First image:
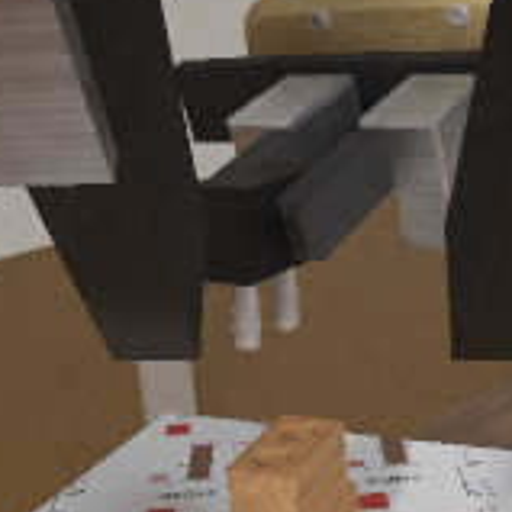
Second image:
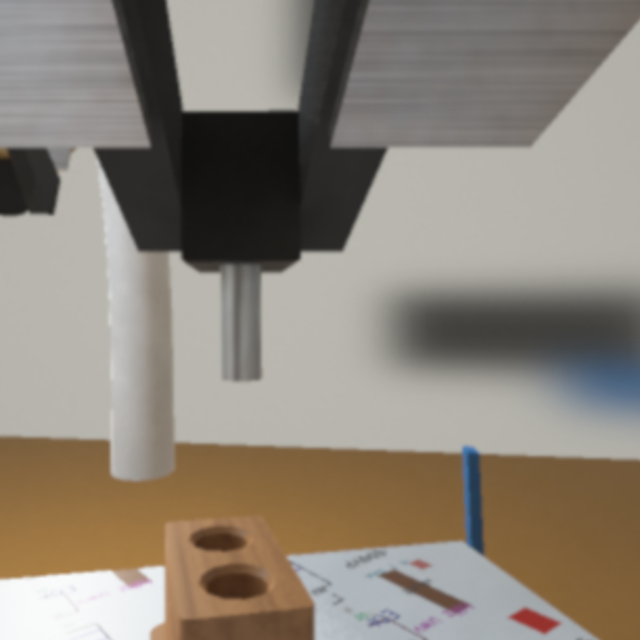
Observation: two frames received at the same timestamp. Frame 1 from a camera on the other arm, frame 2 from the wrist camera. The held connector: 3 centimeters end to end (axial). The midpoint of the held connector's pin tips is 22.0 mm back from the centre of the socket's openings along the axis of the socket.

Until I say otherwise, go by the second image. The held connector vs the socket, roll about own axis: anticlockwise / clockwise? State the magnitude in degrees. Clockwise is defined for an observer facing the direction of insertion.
clockwise, 10°
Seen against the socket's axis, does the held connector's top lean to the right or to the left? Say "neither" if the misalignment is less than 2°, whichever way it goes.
neither
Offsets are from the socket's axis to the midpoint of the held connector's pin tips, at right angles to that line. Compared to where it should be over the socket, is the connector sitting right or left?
right
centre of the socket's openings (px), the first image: (287, 444)
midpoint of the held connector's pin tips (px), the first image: (268, 335)
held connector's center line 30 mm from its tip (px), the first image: (255, 174)
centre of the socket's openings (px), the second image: (228, 557)
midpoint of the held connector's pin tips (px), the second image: (241, 372)
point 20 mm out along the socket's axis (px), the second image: (228, 389)
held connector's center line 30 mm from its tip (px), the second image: (240, 141)
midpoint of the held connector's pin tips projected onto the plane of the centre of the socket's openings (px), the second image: (242, 554)
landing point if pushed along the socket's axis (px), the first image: (277, 443)
